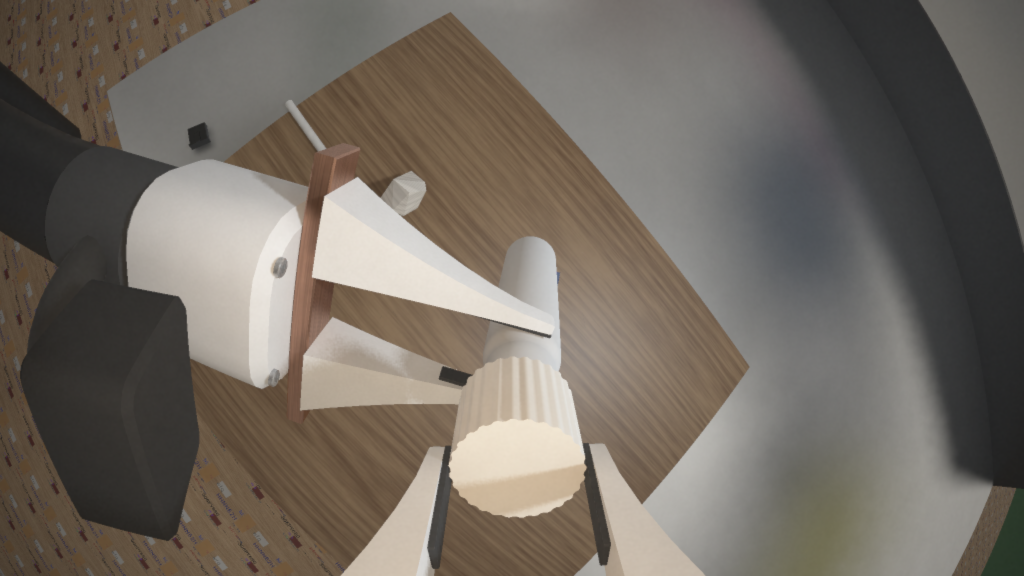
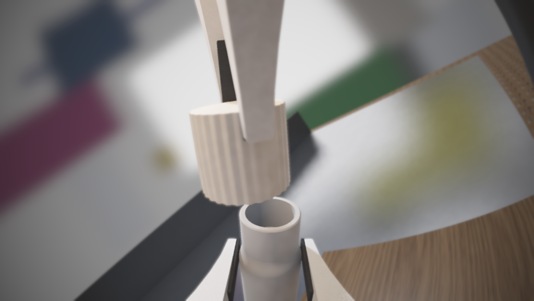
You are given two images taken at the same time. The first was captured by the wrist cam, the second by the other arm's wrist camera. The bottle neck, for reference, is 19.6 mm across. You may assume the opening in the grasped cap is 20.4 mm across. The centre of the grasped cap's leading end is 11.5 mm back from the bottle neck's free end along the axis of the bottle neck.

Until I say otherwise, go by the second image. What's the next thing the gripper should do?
Tilt the grasped cap's tail end 4° right and 3° toward the camera, pivoting on its leading end. Move the grasped cap 7 mm right and 2 mm away from the camera. Then slide it straight on.
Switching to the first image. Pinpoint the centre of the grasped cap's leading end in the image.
[516, 405]
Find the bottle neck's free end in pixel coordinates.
[518, 399]
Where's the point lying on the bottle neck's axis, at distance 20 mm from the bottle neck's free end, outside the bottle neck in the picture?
[513, 454]
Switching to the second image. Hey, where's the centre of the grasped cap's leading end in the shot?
[246, 183]
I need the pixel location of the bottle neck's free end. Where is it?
[270, 211]
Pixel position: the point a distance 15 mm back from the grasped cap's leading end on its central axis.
[239, 132]
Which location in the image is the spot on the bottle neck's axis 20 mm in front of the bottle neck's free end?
[270, 152]
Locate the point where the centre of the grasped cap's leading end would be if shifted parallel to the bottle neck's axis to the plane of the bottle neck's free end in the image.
[248, 215]
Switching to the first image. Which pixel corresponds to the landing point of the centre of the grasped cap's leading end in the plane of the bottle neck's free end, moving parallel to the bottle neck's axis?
[519, 376]
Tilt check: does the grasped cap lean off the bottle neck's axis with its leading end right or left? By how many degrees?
4° left
